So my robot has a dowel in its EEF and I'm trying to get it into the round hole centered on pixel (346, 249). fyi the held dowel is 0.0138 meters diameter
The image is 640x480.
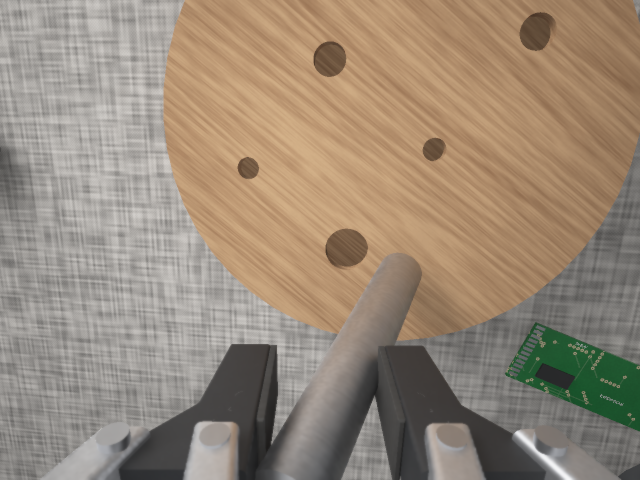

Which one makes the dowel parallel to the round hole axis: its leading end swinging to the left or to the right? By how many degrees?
19° left
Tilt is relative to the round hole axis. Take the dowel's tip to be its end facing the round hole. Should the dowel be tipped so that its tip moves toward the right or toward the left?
Its tip should move toward the left.
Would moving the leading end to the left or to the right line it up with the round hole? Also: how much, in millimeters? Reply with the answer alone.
17.8 mm left
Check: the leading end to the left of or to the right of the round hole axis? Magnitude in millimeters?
17.8 mm right
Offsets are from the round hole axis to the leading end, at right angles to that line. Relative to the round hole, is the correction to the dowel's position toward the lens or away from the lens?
Toward the lens
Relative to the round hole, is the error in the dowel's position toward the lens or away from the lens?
Away from the lens
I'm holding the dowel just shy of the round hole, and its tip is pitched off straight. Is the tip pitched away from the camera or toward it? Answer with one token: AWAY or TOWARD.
TOWARD
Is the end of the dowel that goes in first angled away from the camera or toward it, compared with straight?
toward
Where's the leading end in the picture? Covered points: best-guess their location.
(401, 269)
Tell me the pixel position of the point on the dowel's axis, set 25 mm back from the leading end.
(380, 312)
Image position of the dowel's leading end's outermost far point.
(403, 283)
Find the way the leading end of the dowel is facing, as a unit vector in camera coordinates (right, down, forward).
[0.41, -0.42, 0.81]
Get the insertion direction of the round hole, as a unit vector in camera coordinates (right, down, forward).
[0.11, -0.23, 0.97]
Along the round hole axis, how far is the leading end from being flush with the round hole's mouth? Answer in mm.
Unclear from nearly end-on: about 0 to 9 mm. A side view would help.
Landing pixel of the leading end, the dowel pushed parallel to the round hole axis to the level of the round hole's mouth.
(400, 264)
